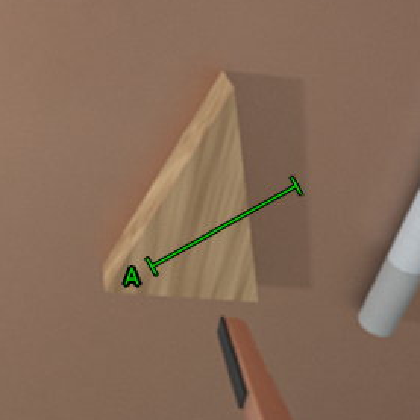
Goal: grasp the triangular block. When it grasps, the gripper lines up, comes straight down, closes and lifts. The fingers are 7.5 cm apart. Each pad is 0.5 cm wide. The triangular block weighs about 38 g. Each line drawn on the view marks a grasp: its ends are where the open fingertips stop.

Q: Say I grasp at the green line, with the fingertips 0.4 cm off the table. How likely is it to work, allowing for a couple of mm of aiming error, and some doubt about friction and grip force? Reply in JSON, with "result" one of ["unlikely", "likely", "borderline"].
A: {"result": "unlikely"}
